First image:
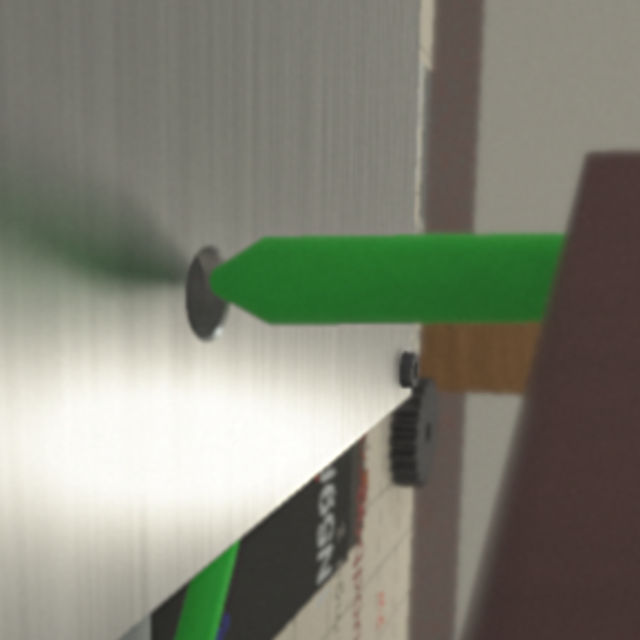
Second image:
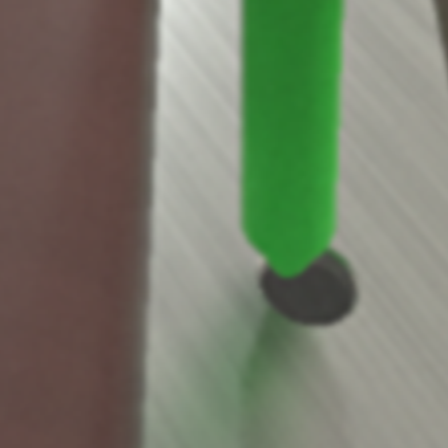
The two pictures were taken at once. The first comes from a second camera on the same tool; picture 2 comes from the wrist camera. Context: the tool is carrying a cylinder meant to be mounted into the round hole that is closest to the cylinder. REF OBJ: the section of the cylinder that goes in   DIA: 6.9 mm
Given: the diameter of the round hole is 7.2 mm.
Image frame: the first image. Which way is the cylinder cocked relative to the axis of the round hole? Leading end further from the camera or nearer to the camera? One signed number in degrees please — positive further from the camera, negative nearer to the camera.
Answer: +7

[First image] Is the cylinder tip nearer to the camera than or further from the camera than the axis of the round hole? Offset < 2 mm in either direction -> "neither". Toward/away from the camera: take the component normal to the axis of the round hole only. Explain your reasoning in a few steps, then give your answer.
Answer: The first image: leading end at (218, 281), round hole at (209, 294)
The second image: leading end at (287, 264), round hole at (308, 281)
Let g be the gap along the axis, d the offset away from the first image's camera, and s the offset downward in the first image
s ≈ -1.0 mm
In the first image it looks 0.6 mm out along the axis: 0.92 g + 0.4 d = 0.6
In the second image it looks -1.8 mm across the axis (right is positive): 0.75 d + 0.66 s = -1.8
Solving: g = 1.3 mm, d = -1.5 mm
Answer: neither

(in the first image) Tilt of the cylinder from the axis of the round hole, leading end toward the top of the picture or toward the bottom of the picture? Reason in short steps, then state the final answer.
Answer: Leading end at (218, 281)
20 mm back along its center line: (477, 278)
If it were straight, that would be at (484, 298)
The difference has a component of 19.2 px toward the top of the picture
At about 12.71 px/mm, that's 19.2 / 12.71 = 1.5 mm
Its tail end leans asin(1.5 / 20) = 4° that way, so its leading end points toward the bottom of the picture
Answer: Down
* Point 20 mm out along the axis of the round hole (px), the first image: (470, 310)
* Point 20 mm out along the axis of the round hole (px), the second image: (358, 72)
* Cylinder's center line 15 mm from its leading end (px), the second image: (290, 105)
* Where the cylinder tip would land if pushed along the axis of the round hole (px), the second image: (284, 276)
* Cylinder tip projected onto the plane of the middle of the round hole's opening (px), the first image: (200, 280)
